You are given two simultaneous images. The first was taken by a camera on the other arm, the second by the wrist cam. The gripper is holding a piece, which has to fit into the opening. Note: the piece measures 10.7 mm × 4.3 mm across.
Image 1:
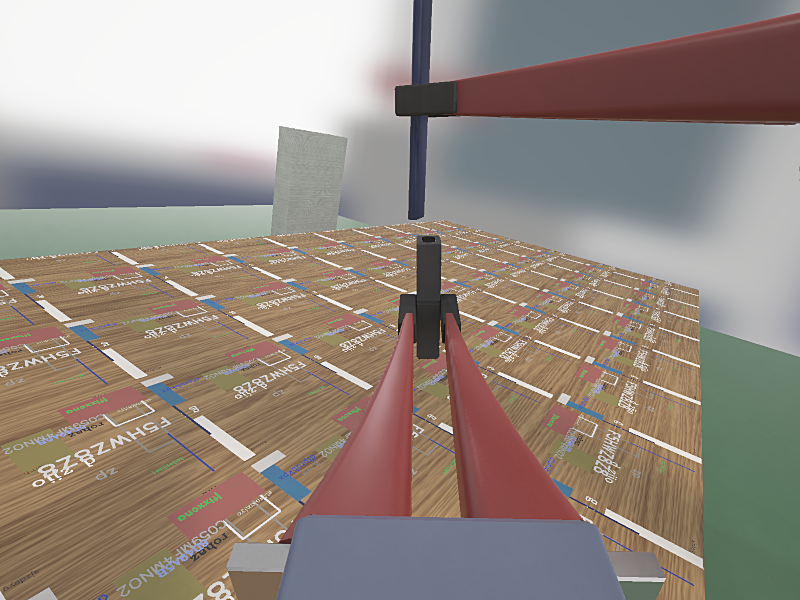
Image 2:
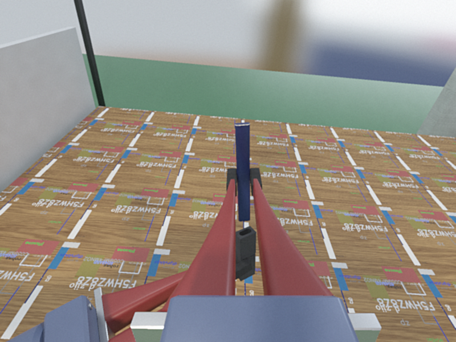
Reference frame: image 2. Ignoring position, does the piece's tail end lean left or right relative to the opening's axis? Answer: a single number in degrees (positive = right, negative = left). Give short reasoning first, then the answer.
Leading end at [244, 219]
50 mm back along its center line: [243, 171]
If it were straight, that would be at [244, 170]
The difference has a component of 1.0 px left
At about 1.26 px/mm, that's 1.0 / 1.26 = 0.8 mm
Its tail end leans asin(0.8 / 50) = 1° that way, so its leading end points right
So: -1
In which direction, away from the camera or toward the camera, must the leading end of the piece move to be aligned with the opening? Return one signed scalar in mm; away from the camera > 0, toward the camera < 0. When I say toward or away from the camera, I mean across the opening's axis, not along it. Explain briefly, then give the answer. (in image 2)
Image 2: leading end at [244, 219], opening at [245, 232]
Image 1: leading end at [416, 217], opening at [428, 239]
Let g be the gap along the axis, d the offset away from image 2's camera, and s the offset to the right in image 2
s ≈ -0.9 mm
In image 2 it looks 10.7 mm out along the axis: 0.75 g + 0.67 d = 10.7
In image 1 it looks -5.5 mm across the axis (right is positive): -0.85 d + 0.53 s = -5.5
Solving: g = 9.0 mm, d = 5.9 mm
So: -5.9
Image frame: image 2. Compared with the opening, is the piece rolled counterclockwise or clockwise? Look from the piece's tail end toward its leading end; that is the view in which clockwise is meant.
clockwise
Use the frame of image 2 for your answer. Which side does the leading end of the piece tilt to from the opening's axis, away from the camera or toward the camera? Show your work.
If it were straight, the piece would be seen about 51° from end-on
It's seen about 48° from end-on
Its tail end leans 51 - 48 = 3° toward the camera, so its leading end points away from the camera
So: away
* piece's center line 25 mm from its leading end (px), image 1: [418, 157]
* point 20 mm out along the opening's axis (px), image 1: [429, 192]
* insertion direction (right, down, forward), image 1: [0.01, 0.94, 0.35]
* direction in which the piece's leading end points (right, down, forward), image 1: [-0.02, 0.92, 0.38]
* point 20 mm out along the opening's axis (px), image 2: [245, 214]
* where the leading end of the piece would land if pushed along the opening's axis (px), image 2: [244, 227]
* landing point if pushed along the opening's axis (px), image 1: [416, 238]
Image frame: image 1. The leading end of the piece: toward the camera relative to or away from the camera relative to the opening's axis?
away
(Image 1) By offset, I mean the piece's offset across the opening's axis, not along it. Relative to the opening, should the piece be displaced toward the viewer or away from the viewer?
Toward the viewer
